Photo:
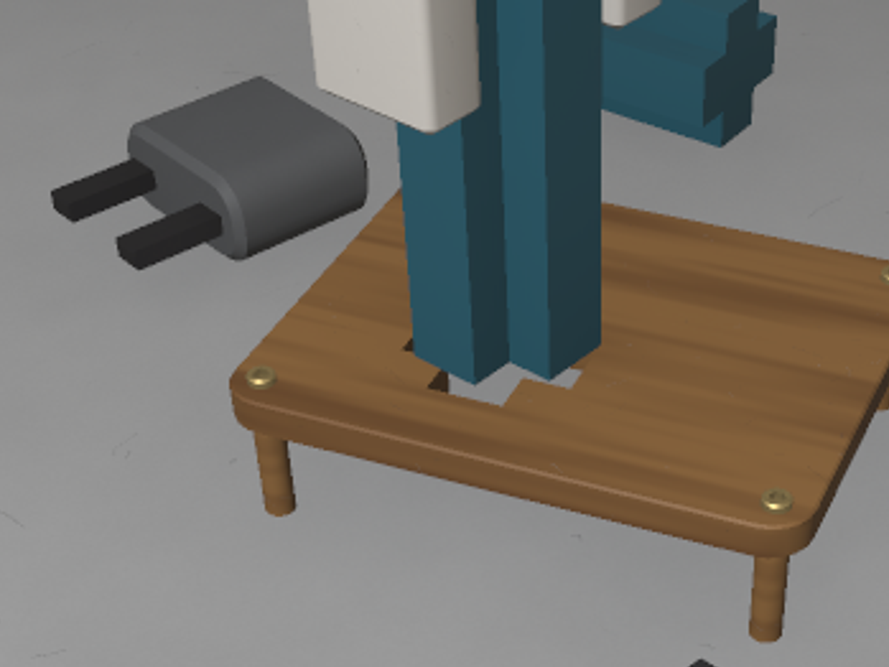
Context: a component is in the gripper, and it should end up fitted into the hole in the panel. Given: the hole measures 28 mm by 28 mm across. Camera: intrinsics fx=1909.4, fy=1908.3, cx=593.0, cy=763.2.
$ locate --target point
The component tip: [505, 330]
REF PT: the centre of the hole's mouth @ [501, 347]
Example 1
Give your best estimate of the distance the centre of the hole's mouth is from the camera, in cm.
30.1 cm

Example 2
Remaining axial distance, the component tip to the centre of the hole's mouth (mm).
3.9 mm

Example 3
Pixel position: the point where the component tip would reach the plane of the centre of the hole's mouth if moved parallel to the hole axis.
[506, 351]

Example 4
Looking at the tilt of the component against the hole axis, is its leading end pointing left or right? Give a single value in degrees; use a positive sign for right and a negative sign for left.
0

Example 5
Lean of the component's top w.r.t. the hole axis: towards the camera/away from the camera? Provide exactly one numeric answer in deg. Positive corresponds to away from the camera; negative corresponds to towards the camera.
0

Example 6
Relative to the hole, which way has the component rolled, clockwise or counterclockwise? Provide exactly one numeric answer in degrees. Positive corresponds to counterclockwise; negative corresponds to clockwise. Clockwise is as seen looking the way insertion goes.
-18

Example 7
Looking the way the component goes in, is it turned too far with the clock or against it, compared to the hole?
With it

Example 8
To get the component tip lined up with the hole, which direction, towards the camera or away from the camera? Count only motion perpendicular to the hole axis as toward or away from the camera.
Away

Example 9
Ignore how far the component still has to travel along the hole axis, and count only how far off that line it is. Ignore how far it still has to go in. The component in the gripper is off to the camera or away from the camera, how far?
To the camera, 1.3 mm.
